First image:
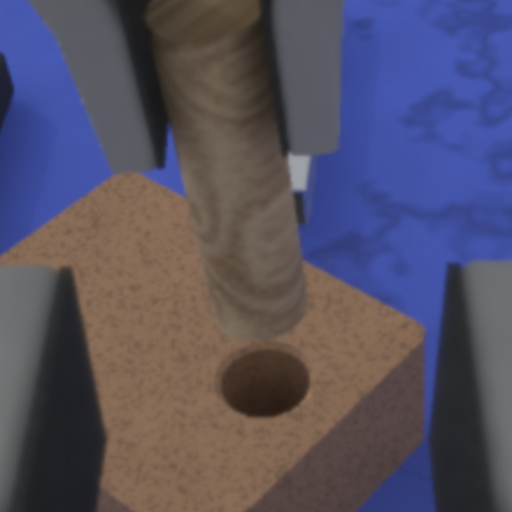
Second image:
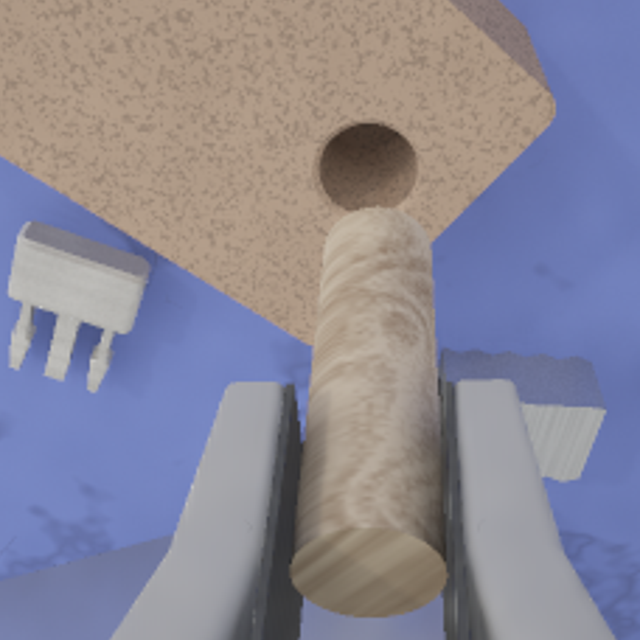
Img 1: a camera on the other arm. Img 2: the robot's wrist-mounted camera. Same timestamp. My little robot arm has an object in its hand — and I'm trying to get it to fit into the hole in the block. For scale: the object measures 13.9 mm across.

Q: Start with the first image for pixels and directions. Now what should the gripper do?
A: Swing the object's tail end 2° right, pivoting on its leading end. Move the object 1 mm left and 2 mm farther from the camera. Then slide it straight in.
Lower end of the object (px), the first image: (260, 305)
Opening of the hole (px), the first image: (264, 378)
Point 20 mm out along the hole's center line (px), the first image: (252, 287)
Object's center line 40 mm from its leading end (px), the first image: (218, 77)
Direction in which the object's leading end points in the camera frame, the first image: [0.14, 0.67, 0.73]
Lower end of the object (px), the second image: (377, 254)
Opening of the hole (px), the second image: (368, 174)
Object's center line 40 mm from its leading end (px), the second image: (370, 491)
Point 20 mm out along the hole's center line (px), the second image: (370, 250)
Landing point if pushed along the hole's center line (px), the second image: (375, 185)
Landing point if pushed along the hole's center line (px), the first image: (270, 387)
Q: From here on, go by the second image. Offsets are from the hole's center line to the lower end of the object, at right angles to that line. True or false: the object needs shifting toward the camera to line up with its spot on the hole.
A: True
